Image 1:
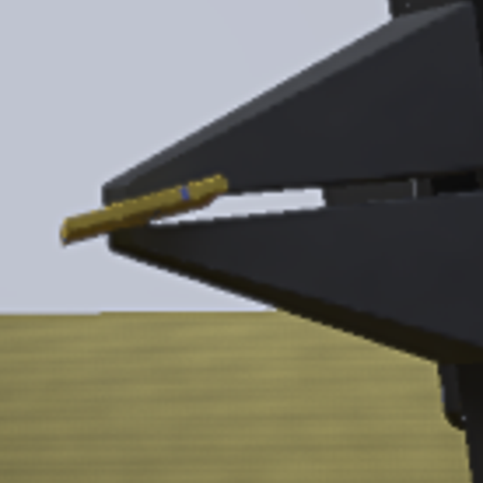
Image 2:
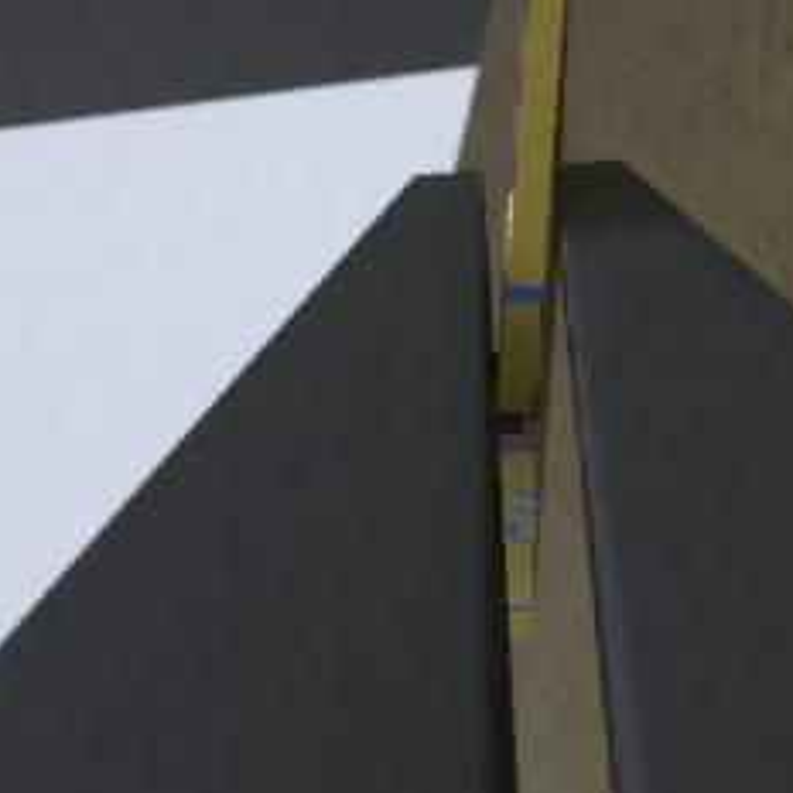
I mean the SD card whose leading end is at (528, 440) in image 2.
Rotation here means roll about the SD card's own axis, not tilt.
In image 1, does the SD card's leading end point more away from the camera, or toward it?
toward
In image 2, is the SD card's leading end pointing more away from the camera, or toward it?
away
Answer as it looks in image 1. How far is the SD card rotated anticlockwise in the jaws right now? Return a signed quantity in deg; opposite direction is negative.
8
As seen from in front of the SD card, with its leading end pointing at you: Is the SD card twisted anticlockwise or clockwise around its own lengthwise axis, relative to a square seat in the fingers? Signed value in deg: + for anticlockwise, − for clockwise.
8
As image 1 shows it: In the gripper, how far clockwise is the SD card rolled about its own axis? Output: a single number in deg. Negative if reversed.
-8
